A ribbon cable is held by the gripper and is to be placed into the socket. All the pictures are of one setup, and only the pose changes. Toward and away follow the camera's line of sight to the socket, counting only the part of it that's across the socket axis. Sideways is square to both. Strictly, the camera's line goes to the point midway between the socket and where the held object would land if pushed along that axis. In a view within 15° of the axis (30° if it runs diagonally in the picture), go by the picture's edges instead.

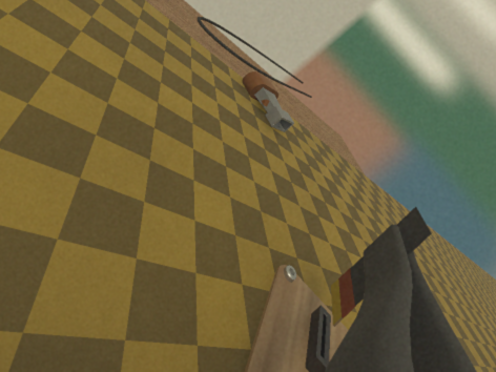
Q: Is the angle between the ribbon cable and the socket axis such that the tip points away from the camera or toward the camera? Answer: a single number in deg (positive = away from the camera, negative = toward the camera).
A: 0.0
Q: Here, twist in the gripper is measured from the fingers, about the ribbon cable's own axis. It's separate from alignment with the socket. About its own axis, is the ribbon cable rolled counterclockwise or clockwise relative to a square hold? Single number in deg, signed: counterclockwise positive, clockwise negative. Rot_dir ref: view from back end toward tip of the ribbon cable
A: +6.1
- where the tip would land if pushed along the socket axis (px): (310, 325)

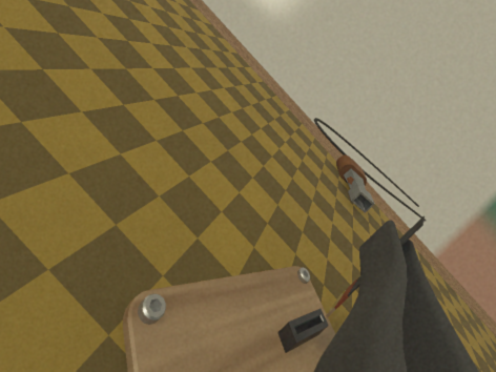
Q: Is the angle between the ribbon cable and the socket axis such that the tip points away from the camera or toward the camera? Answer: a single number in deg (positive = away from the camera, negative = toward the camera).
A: 0.0
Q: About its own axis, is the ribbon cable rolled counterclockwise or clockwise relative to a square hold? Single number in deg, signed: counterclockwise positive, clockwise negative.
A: -23.3
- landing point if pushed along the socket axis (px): (314, 324)

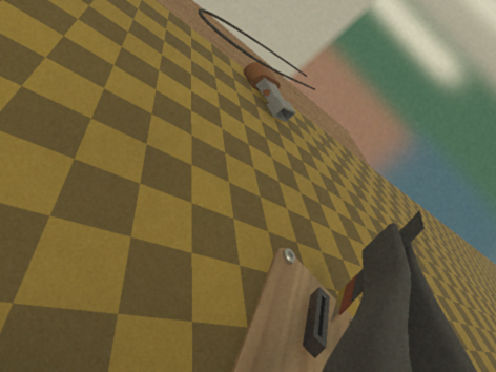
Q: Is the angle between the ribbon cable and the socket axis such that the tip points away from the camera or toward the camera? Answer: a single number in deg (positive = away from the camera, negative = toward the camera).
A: +1.4
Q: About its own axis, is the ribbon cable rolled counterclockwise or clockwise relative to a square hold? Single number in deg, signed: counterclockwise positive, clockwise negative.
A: -11.7
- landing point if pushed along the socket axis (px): (322, 319)
